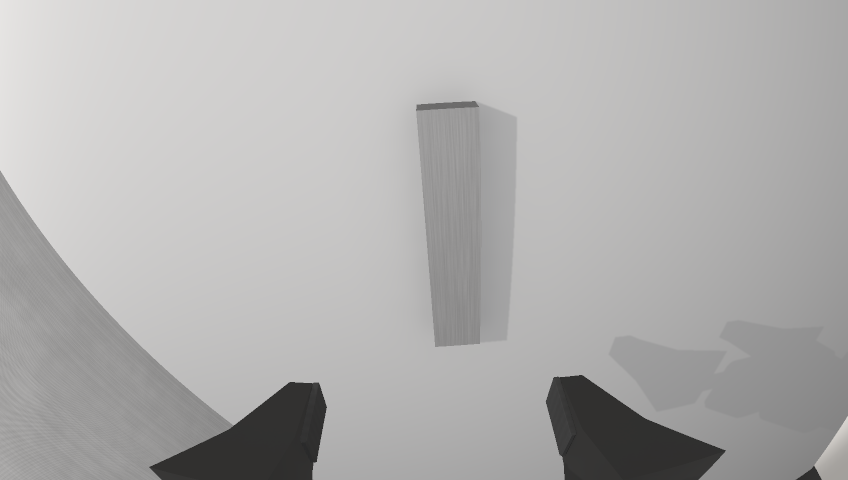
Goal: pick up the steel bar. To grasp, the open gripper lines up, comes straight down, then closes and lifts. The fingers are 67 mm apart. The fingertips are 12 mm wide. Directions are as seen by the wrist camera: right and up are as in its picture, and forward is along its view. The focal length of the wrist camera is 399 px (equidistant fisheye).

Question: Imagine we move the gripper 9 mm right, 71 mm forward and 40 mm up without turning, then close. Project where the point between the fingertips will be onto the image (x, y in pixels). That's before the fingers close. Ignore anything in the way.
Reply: [451, 251]

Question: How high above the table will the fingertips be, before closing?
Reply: 15 mm

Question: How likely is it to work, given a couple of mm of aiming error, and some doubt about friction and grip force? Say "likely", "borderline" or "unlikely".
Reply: unlikely
